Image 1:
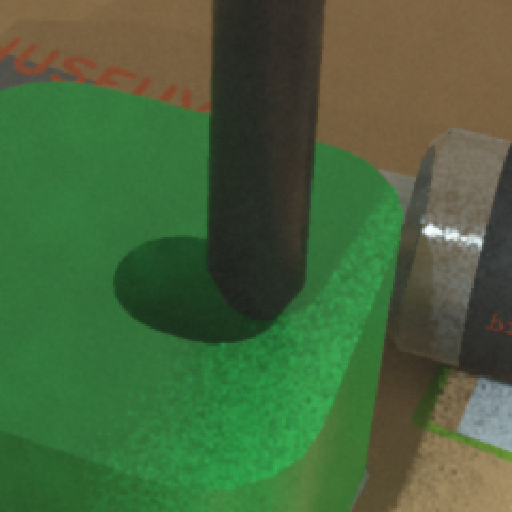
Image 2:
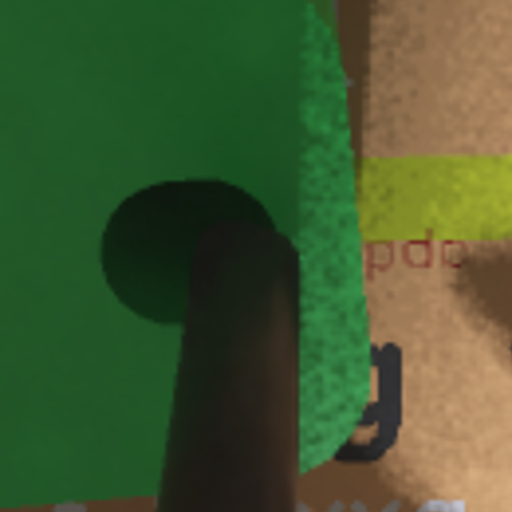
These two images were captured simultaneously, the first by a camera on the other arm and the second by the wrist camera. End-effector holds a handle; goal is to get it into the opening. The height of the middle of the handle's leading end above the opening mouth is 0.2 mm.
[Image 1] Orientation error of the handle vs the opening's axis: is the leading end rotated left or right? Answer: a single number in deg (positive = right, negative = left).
2

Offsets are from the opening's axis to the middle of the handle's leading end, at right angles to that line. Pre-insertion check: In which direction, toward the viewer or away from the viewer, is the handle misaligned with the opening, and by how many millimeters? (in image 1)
Toward the viewer, 1.4 mm

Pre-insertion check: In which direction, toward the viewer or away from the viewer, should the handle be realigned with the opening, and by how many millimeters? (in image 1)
Away from the viewer, 1.4 mm

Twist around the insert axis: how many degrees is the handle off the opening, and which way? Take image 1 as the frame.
22°, clockwise

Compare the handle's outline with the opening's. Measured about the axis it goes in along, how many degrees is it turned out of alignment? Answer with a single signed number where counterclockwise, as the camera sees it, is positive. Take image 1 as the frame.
-22 degrees
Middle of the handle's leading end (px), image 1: (253, 301)
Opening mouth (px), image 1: (198, 287)
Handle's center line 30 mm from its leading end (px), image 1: (266, 49)
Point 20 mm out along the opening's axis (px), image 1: (208, 128)
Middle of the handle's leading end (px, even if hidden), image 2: (248, 247)
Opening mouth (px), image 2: (190, 252)
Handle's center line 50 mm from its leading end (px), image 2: (229, 483)
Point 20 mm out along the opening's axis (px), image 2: (183, 331)
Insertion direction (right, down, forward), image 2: [0.04, -0.28, 0.96]
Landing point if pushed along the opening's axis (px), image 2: (248, 246)
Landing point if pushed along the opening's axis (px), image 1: (253, 302)

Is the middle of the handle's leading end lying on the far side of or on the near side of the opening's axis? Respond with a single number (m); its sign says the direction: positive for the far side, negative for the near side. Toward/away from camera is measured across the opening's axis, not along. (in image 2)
-0.0009
